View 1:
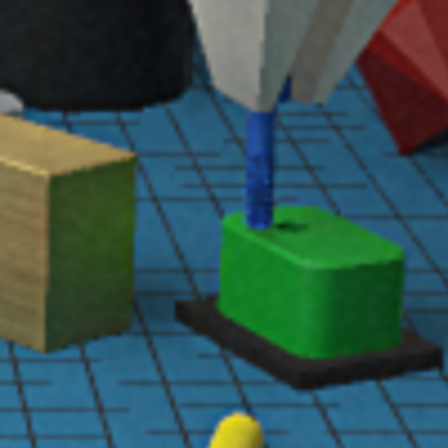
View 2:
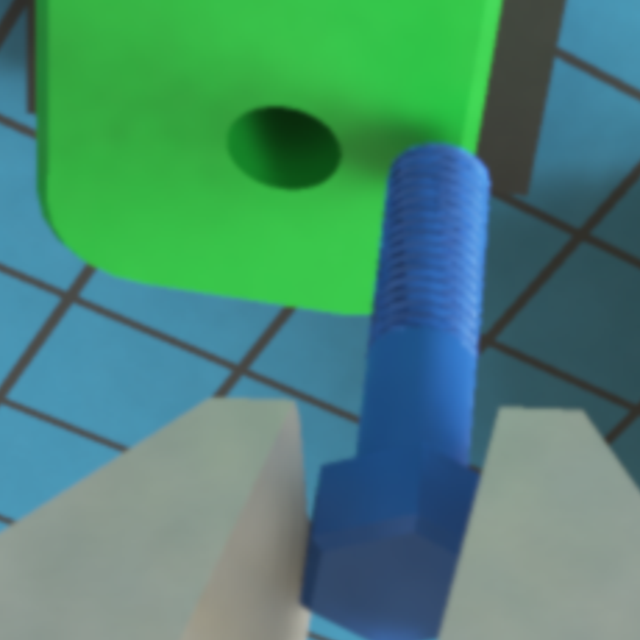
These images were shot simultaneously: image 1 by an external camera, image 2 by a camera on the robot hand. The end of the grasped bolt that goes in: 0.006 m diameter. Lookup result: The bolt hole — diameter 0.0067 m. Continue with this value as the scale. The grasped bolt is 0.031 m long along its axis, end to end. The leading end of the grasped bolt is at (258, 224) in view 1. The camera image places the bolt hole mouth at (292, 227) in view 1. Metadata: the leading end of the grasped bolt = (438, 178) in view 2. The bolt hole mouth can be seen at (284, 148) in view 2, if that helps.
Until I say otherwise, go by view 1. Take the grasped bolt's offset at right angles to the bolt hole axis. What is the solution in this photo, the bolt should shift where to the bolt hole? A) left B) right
B
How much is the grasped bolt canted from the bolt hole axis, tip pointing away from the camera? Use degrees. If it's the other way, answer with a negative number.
+2.8
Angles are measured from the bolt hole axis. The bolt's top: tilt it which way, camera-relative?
Away from the camera.
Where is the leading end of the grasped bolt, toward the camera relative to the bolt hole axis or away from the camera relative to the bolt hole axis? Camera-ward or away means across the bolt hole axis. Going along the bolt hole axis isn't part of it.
Toward
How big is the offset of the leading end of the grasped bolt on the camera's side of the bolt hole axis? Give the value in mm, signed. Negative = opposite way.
+6.3
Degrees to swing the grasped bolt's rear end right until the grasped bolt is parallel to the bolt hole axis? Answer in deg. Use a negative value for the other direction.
+0.8
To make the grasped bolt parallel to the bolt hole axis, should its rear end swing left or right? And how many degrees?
0.8 degrees right
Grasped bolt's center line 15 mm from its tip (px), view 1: (260, 152)
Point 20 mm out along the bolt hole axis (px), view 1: (297, 131)
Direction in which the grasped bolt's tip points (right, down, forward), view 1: [-0.05, 0.91, 0.40]
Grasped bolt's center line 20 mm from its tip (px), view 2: (415, 425)
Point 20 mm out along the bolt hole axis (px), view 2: (227, 397)
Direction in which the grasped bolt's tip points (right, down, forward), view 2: [-0.08, -0.70, 0.71]
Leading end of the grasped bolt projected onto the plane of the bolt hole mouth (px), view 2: (442, 155)
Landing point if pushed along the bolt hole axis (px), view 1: (258, 234)
